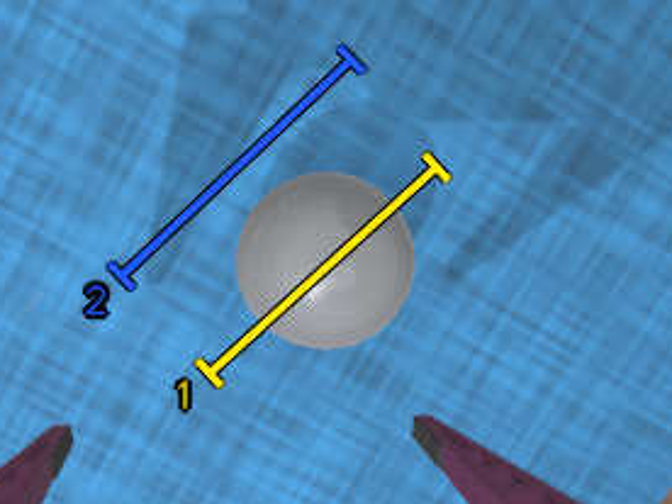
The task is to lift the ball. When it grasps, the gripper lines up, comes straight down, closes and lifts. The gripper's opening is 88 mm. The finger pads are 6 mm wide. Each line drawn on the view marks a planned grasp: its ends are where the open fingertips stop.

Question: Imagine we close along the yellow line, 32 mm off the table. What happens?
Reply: It's held firmly, and lifts cleanly.
